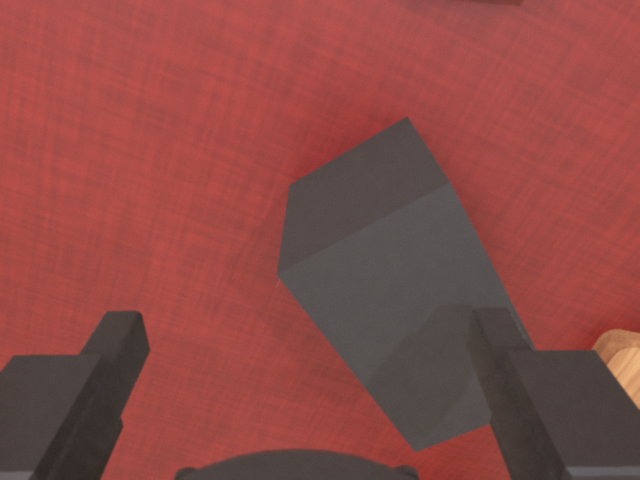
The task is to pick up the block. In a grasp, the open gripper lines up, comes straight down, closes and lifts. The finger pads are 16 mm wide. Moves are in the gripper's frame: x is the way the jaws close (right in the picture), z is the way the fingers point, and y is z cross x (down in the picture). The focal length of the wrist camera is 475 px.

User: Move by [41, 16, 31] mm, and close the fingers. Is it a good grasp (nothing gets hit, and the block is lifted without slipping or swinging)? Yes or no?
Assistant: Yes

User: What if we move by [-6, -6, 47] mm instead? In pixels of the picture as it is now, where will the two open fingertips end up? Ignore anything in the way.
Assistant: [169, 233] and [418, 231]
